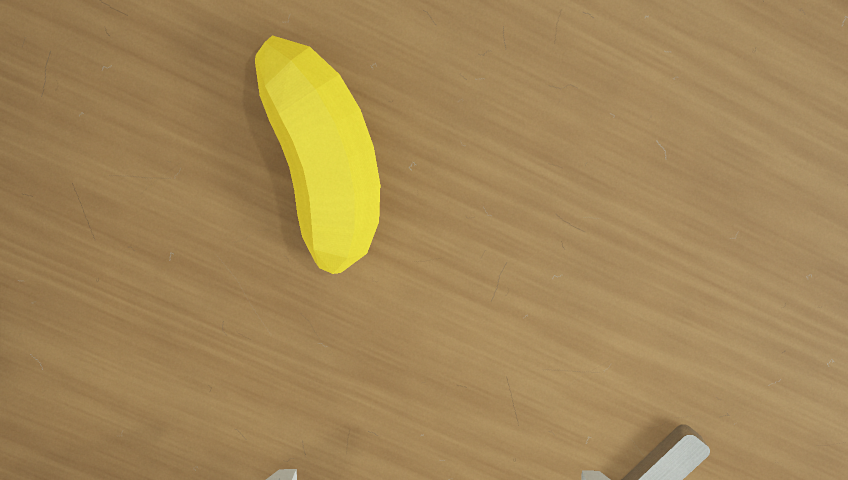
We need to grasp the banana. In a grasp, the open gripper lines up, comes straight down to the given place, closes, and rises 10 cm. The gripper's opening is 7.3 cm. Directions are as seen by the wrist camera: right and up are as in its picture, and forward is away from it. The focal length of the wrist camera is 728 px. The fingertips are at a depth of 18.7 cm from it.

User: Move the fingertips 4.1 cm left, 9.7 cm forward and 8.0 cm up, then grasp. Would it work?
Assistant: Yes.

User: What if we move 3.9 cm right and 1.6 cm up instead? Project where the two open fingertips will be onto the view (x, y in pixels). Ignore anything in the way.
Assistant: (450, 416) and (735, 418)
